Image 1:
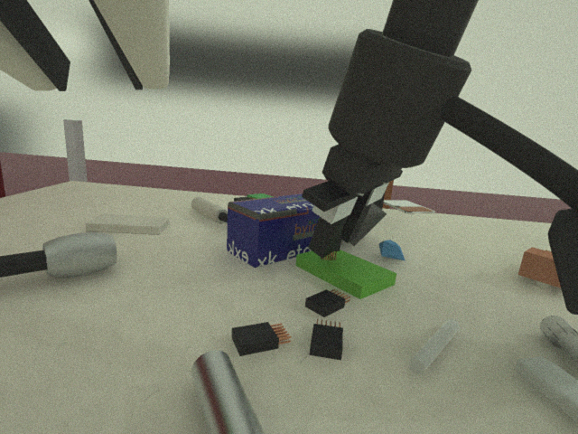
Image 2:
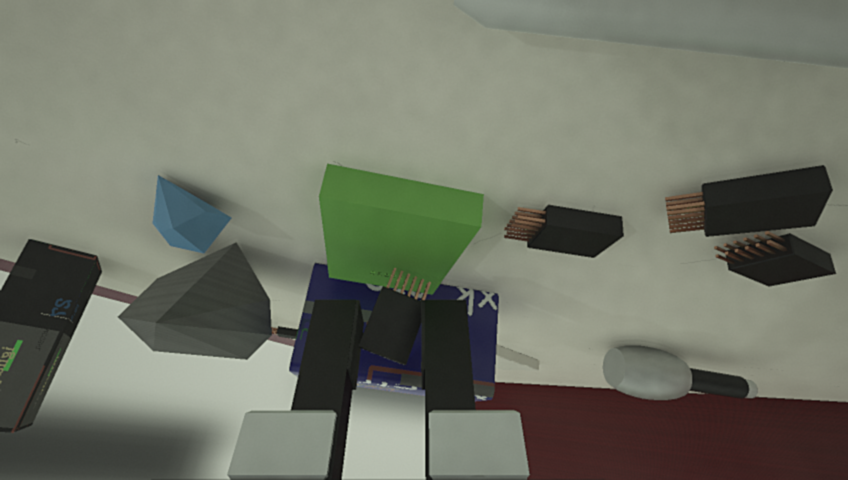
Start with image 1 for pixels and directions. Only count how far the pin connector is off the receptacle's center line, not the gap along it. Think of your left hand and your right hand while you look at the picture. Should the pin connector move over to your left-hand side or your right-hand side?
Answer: It should move over to the left-hand side.
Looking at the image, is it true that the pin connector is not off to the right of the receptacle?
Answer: No
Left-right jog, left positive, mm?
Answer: 2.3 mm
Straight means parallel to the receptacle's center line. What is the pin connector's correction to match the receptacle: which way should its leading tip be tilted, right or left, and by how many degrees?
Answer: Right, 3 degrees
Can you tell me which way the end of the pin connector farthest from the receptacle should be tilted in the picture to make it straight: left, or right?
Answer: Left
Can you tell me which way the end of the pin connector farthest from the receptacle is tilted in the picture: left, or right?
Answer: Right
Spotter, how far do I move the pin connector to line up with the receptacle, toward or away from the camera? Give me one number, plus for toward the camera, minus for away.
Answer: -11.4 mm
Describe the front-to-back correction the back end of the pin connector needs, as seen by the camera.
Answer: Leaning toward the camera
